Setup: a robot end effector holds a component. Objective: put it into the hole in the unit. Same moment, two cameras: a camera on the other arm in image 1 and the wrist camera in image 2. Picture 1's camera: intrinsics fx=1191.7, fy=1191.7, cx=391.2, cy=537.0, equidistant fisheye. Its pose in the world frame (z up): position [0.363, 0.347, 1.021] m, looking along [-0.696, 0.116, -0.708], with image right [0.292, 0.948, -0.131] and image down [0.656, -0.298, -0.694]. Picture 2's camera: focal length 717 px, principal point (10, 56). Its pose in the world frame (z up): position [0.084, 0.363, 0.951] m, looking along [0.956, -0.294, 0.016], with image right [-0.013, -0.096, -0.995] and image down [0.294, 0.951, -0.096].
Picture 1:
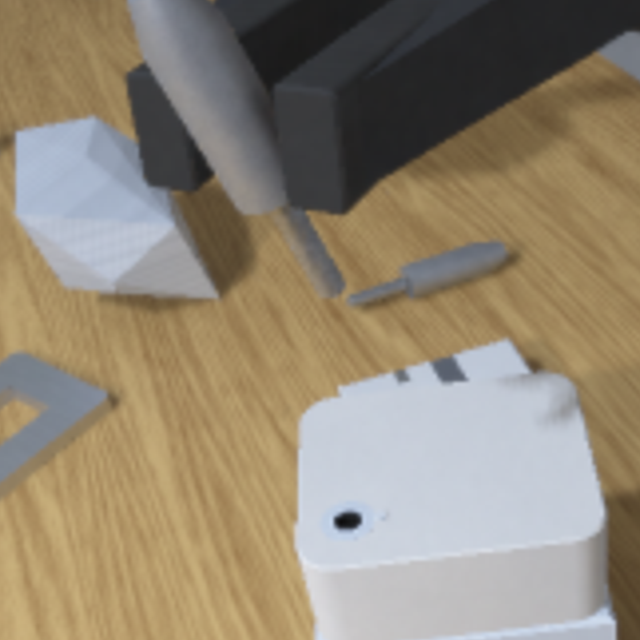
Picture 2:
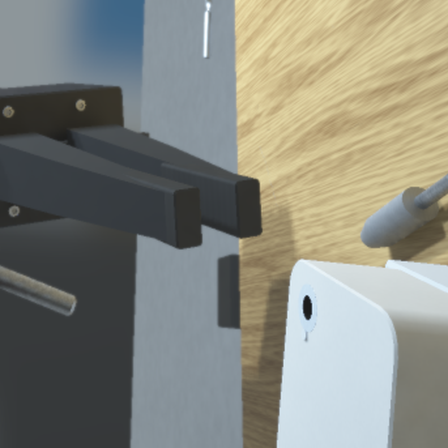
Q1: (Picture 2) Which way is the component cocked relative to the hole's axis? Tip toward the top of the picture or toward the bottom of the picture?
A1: down

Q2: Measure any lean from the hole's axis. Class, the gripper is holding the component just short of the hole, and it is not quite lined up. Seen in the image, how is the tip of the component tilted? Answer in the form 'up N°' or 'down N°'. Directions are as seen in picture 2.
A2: down 15.8°

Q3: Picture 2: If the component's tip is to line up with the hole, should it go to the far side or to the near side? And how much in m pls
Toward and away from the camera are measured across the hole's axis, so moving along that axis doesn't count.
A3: 0.0038 m to the near side
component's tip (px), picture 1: (333, 291)
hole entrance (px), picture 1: (347, 521)
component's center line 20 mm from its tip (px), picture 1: (265, 175)
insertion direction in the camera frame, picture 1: [0.13, 0.69, 0.71]
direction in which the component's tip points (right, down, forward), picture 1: [0.38, 0.58, 0.72]
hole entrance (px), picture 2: (307, 307)
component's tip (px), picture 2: (74, 307)
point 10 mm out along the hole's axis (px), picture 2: (255, 302)
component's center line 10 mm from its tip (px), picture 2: (26, 287)
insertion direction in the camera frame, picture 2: [1.00, 0.10, -0.02]
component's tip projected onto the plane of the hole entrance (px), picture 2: (300, 330)
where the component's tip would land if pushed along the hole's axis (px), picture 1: (380, 528)

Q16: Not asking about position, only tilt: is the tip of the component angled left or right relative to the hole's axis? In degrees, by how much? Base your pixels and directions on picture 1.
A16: 15.6 degrees right

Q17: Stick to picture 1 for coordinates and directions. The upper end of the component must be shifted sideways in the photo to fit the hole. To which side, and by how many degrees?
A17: Right, 15.6°
